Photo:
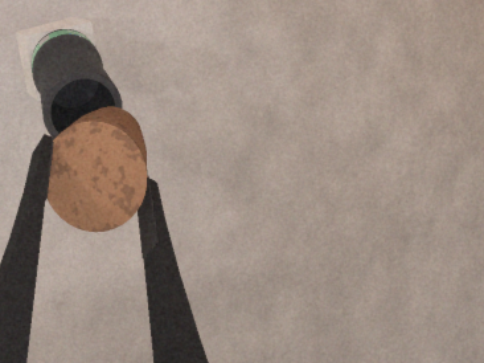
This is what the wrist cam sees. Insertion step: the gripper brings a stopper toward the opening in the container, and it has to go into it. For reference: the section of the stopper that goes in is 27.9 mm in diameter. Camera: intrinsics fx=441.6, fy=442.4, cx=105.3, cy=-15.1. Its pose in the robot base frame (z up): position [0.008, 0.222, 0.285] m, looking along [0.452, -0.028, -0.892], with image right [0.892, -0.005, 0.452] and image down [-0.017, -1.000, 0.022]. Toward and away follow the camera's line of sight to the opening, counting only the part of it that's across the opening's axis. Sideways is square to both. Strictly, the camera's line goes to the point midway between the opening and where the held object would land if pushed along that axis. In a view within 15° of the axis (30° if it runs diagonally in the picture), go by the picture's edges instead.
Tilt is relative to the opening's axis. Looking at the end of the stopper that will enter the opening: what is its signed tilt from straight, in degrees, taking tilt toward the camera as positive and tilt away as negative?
-16.8°
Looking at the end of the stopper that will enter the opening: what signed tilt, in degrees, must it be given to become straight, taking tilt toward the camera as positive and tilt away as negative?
16.8°
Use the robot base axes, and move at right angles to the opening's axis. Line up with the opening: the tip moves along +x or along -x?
-x
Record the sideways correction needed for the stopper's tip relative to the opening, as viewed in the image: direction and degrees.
Left, 12.5°
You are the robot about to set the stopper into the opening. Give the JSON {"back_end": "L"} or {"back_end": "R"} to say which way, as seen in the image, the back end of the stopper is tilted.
{"back_end": "L"}
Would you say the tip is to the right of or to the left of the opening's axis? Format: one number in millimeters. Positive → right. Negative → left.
6
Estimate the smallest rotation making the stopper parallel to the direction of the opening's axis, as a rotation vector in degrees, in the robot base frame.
[10, 18, 4]
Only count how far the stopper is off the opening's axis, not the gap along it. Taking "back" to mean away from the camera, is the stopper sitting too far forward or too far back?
too far back
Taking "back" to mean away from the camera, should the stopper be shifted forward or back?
forward
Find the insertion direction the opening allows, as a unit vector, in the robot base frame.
[0.28, 0.05, -0.96]
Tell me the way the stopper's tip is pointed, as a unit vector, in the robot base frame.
[0.56, -0.13, -0.82]
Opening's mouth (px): (83, 110)
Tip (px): (111, 138)
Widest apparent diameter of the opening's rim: 66 px
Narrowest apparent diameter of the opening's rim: 61 px
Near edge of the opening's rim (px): (70, 81)
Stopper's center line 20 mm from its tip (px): (104, 153)
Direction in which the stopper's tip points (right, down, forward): [0.13, 0.10, 0.99]
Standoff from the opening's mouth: 29 mm
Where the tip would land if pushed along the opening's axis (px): (98, 110)
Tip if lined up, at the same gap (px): (93, 138)
